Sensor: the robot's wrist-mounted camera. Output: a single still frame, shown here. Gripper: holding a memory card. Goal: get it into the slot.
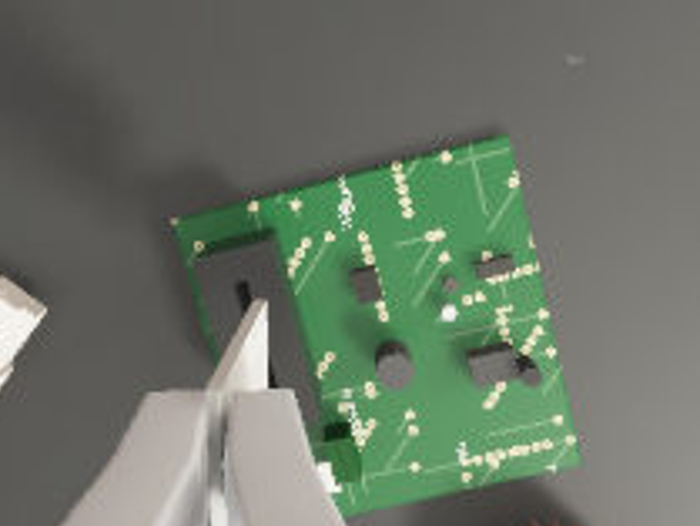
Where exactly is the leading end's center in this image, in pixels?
(262, 365)

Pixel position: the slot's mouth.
(257, 341)

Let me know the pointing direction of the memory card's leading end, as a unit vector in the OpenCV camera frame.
[0.15, -0.27, 0.95]

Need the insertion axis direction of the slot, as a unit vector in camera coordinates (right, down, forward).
[0.05, -0.19, 0.98]

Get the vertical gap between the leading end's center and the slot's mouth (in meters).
0.0176 m

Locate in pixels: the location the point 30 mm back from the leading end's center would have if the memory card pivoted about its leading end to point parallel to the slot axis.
(241, 447)

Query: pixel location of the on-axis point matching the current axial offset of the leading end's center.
(247, 376)

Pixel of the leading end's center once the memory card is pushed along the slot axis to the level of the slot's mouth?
(270, 331)

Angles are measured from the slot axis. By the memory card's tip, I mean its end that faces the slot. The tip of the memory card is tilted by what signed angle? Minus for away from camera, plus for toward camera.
+7°

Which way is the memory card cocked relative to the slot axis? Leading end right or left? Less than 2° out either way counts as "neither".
right

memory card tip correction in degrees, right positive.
-4

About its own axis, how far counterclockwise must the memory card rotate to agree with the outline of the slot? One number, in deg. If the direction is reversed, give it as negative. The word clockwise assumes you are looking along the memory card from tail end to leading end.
15

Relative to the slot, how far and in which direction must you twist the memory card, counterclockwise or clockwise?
Twist it 15° counterclockwise.

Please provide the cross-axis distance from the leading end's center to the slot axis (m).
0.0034 m
